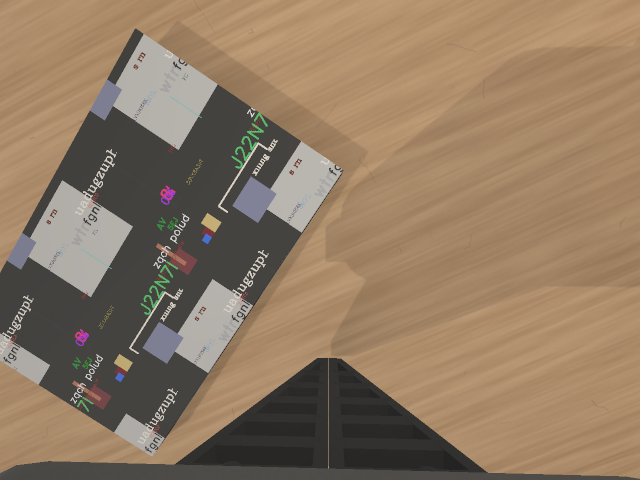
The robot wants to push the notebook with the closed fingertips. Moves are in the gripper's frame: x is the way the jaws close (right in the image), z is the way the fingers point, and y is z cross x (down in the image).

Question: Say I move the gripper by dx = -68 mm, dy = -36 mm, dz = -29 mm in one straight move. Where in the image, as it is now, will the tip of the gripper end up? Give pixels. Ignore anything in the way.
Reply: (104, 299)

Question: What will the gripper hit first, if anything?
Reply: Nothing
